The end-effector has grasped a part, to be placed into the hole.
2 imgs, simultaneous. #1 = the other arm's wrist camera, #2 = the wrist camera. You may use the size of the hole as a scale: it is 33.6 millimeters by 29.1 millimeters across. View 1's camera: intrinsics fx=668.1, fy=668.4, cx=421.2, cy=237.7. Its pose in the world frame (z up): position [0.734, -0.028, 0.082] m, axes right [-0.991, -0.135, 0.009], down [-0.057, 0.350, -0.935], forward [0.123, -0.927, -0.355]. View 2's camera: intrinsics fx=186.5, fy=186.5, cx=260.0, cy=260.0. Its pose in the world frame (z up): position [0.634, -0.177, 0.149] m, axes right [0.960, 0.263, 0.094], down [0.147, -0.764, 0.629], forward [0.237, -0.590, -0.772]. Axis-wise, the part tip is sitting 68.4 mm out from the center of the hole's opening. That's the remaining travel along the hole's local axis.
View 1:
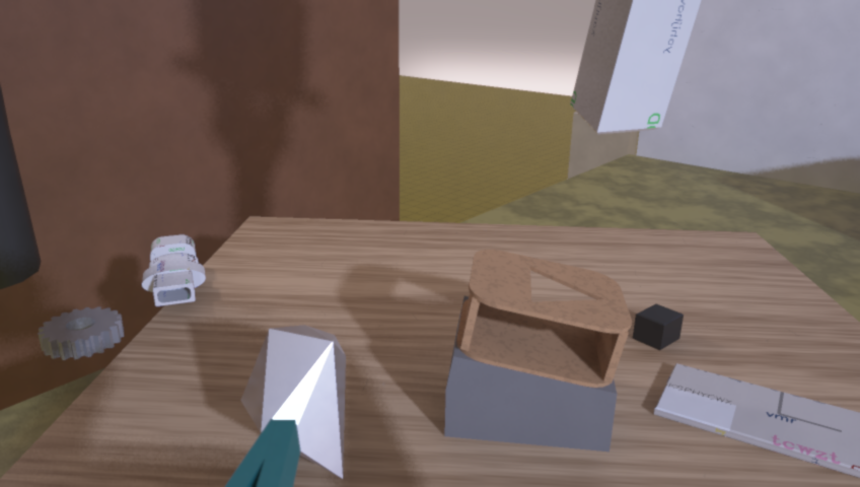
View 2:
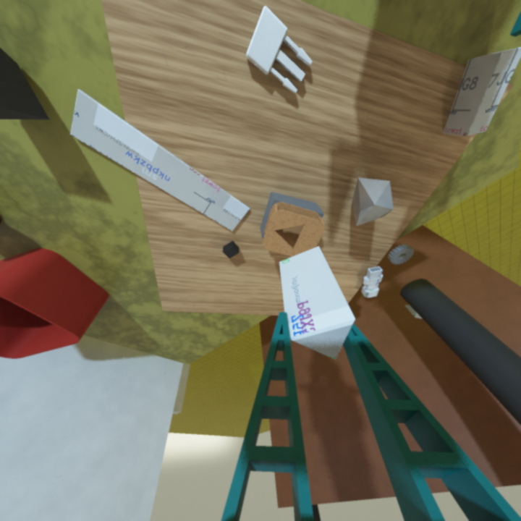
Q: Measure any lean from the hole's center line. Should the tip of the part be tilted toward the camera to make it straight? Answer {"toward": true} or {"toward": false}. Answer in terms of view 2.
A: {"toward": true}
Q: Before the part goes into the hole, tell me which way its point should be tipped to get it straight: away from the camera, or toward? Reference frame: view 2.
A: Toward
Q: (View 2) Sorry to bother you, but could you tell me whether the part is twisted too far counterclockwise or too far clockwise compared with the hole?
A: Counterclockwise
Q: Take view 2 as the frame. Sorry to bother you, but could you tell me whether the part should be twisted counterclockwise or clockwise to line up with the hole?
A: Clockwise
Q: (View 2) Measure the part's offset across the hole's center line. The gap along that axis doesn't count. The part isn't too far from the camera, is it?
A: No, it isn't.
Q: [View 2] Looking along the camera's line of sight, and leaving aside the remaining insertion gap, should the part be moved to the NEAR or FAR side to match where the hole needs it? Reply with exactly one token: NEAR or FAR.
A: FAR
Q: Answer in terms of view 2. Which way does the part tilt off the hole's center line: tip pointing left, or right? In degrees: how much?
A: left, 3.2 degrees
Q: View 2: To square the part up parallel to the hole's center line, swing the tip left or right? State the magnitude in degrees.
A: right, 3.2 degrees
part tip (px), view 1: (608, 124)
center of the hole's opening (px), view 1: (555, 288)
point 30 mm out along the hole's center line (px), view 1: (575, 217)
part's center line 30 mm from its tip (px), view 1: (633, 32)
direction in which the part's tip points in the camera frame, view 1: [-0.14, 0.89, 0.44]
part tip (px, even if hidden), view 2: (302, 262)
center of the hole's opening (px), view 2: (290, 235)
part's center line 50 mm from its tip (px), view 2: (316, 310)
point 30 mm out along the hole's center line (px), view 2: (292, 249)
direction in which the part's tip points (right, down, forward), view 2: [0.03, -0.54, 0.84]
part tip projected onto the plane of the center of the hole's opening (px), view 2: (295, 224)
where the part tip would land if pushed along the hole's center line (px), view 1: (556, 304)
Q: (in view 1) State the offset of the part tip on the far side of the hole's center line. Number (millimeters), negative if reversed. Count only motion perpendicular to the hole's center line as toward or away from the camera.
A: -13.7
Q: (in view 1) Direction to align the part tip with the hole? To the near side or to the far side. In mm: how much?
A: far side, 13.7 mm
